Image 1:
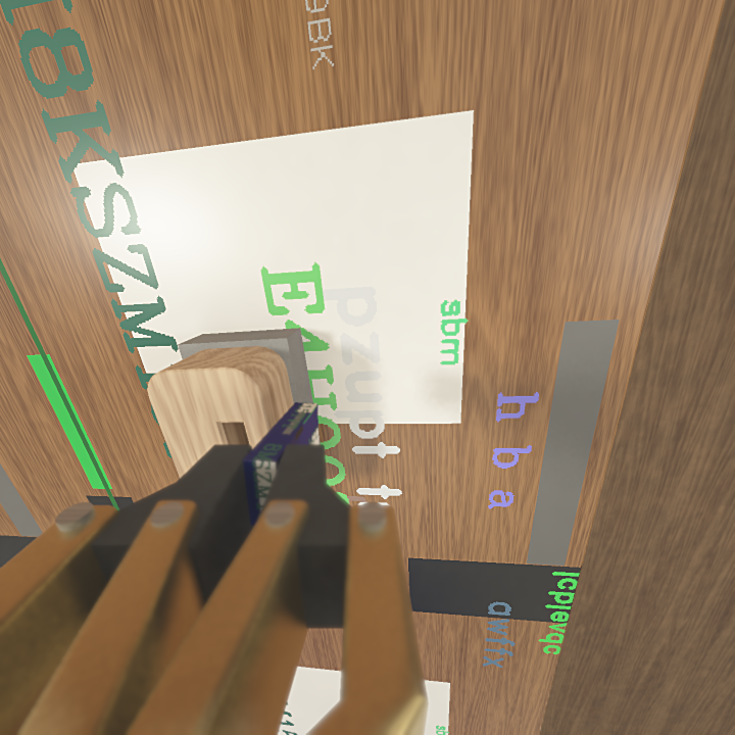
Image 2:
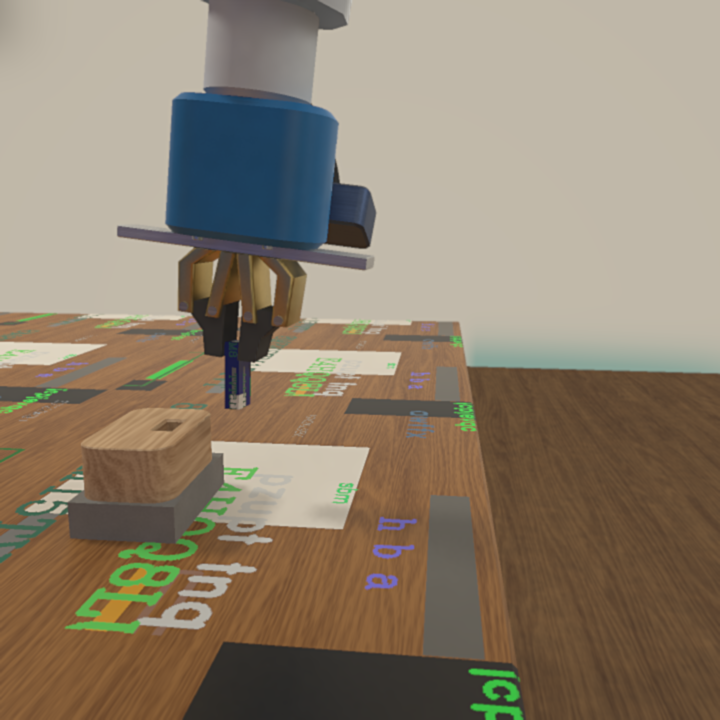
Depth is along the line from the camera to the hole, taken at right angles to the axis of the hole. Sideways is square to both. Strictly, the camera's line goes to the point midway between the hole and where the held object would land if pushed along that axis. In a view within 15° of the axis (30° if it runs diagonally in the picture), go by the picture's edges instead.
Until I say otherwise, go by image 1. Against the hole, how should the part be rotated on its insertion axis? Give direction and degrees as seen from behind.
Anticlockwise 5°
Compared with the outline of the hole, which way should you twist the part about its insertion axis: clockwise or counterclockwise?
Twist it counterclockwise.
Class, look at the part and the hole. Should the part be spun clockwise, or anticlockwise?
anticlockwise
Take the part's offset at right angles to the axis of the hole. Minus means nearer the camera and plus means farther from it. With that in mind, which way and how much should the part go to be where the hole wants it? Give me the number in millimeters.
+30 mm
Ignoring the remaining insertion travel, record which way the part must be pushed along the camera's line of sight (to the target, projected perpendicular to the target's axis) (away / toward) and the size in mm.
Away, 30 mm
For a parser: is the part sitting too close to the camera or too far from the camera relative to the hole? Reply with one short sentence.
It is too close to the camera.
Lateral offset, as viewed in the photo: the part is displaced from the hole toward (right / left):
Right
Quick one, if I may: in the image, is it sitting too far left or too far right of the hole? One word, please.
right
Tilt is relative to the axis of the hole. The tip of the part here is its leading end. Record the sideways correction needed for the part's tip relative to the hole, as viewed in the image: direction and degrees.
Left, 4°
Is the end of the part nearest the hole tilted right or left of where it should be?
right
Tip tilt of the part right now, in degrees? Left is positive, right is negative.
-4°
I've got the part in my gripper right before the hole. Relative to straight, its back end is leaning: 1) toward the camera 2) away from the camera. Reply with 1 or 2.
1
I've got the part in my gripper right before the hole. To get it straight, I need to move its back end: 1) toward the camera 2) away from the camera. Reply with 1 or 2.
2
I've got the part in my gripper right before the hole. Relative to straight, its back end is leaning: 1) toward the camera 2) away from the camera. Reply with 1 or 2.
1
